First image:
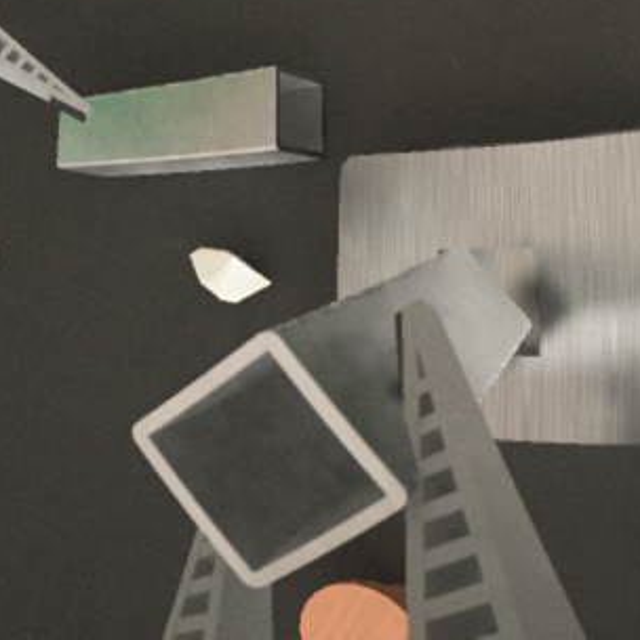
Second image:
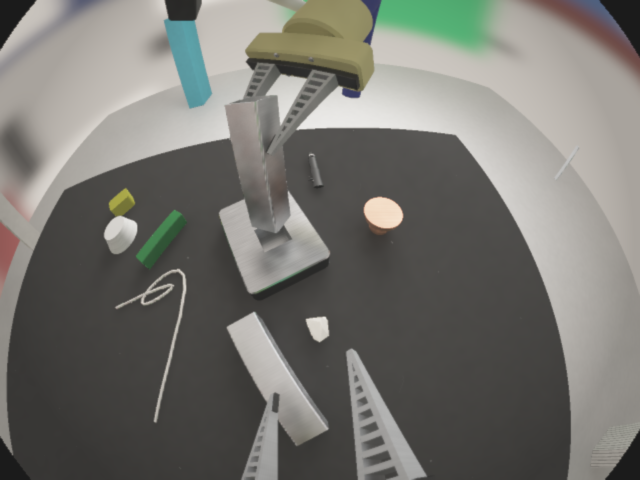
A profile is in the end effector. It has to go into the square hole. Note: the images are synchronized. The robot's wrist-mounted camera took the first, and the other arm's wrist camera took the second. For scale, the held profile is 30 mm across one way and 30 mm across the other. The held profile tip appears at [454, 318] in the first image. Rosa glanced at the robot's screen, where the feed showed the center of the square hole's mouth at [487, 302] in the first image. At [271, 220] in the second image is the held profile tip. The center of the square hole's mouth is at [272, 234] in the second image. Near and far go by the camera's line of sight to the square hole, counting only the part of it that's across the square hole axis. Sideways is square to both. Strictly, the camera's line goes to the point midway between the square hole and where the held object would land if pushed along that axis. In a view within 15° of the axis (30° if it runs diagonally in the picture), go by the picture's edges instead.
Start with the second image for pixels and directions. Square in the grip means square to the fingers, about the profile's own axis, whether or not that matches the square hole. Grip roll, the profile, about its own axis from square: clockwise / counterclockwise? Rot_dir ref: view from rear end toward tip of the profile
counterclockwise

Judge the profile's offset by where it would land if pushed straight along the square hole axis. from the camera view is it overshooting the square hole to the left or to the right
to the right

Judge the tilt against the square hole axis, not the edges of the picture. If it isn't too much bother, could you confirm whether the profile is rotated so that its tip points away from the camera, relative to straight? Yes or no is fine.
No

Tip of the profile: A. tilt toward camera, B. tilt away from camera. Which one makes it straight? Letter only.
B
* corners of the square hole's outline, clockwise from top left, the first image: [438, 249], [539, 247], [540, 356], [437, 352]
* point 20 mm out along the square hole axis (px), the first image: [457, 307]
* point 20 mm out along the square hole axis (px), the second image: [269, 223]
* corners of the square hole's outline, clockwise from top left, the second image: [253, 230], [280, 218], [292, 239], [264, 252]
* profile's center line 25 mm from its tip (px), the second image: [267, 199]
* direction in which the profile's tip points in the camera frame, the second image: [0.03, 0.72, 0.69]
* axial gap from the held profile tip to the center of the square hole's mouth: 22 mm
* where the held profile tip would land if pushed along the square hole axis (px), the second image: [274, 233]
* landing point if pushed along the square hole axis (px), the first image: [488, 311]
